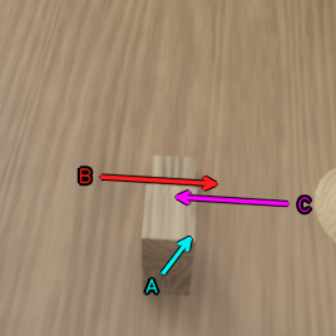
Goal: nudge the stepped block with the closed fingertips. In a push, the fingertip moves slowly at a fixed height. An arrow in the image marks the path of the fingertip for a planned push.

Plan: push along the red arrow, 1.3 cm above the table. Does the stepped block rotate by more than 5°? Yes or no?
Yes

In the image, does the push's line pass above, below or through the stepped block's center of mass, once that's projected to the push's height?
Above it

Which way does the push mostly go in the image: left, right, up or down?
right
